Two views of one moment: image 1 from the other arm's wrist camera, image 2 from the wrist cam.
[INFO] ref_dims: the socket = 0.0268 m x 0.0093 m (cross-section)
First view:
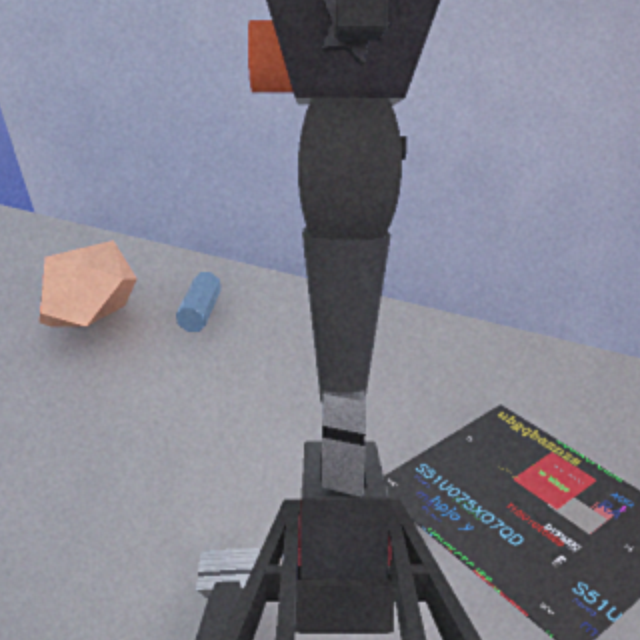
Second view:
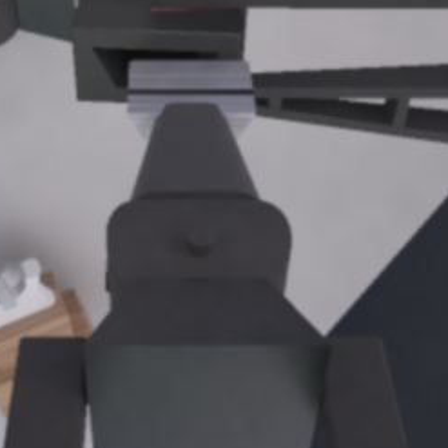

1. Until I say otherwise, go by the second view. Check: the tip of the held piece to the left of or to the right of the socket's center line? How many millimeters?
Right, 7.1 mm

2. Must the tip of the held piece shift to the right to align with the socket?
No

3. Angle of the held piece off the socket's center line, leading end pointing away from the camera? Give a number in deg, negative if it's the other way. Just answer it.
1

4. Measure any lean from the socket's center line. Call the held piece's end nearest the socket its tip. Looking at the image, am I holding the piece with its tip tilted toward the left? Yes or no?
Yes

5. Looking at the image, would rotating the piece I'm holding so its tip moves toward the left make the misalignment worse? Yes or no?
Yes
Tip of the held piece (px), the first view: (340,471)
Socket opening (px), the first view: (342,466)
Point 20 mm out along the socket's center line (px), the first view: (343,377)
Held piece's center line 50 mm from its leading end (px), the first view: (345,223)
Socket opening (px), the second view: (155,69)
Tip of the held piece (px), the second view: (188,77)
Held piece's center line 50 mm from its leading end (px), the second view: (195,232)
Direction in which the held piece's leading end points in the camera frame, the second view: [0.00, -0.73, 0.68]
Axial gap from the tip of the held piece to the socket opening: 1.6 mm
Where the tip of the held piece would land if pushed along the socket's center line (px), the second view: (189,73)
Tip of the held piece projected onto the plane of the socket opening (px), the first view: (340,478)

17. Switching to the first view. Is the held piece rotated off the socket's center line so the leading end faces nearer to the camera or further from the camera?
Further

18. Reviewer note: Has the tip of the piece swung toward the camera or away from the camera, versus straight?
The tip has swung 4° away from the camera.

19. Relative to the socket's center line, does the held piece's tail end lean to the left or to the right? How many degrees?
Right, 1 degree

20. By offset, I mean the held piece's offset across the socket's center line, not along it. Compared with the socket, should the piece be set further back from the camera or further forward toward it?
Further back

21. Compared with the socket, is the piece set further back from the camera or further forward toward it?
Further forward
